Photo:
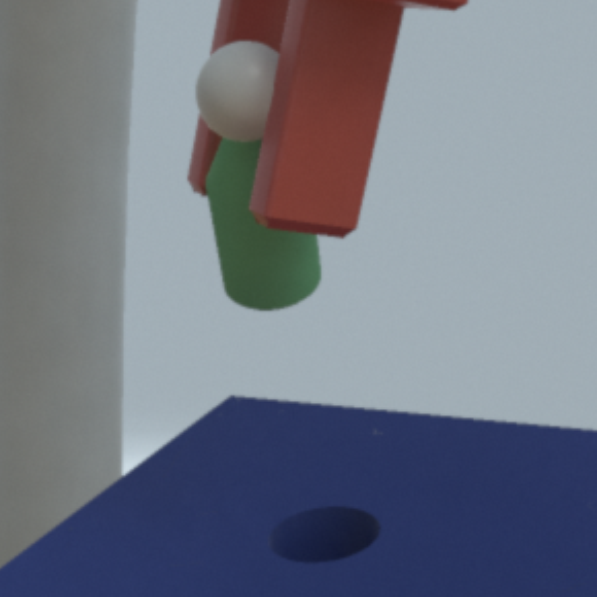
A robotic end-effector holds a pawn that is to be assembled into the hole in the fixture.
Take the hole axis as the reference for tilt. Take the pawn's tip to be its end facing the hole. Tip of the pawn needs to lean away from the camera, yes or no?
No
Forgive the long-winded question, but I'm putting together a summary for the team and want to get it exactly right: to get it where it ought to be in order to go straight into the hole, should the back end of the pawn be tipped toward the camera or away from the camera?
Away
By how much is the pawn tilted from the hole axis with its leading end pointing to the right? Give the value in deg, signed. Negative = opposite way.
-1
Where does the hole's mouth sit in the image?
[323, 533]
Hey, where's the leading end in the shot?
[272, 280]
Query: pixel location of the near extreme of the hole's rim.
[328, 561]
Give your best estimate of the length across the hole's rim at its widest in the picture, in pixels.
113
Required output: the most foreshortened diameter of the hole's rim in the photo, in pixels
54
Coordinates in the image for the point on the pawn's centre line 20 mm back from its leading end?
[256, 172]
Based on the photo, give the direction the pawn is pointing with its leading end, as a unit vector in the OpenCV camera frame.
[0.19, 0.74, 0.65]
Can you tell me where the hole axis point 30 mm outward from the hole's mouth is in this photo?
[294, 366]
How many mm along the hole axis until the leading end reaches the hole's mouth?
44.6 mm
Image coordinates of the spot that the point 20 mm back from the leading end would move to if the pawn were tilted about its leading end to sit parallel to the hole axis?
[250, 154]
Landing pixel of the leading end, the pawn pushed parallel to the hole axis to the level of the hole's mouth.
[317, 535]
